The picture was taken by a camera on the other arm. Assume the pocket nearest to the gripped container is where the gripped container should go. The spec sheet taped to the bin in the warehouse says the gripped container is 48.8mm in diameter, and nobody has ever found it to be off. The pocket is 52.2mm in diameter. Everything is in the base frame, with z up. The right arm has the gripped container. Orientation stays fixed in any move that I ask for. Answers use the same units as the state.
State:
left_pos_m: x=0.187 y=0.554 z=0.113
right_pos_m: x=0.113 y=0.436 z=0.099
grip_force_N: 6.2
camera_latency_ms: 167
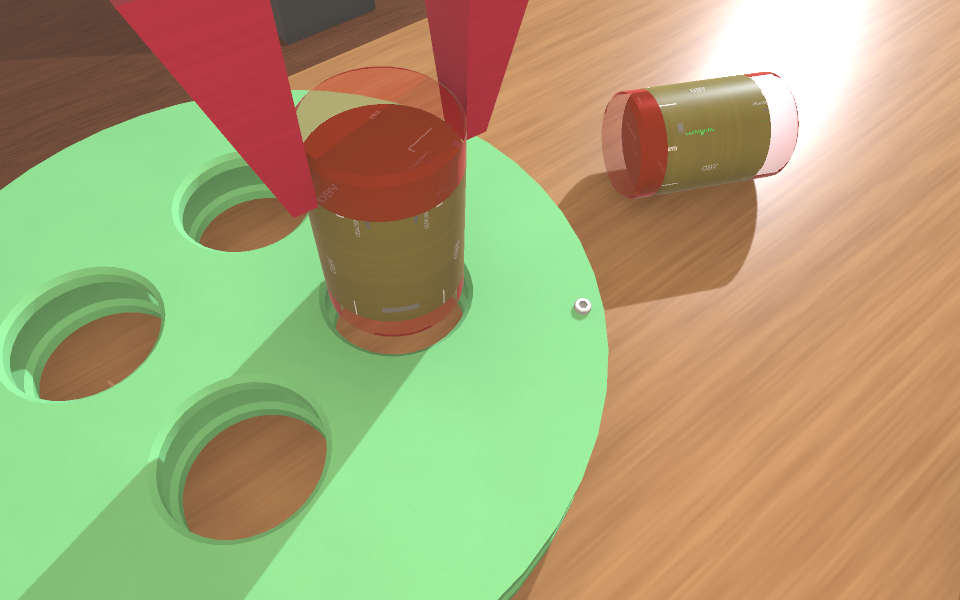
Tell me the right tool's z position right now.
0.099

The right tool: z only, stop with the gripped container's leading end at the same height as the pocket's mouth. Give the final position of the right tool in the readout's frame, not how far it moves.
x=0.113 y=0.436 z=0.097
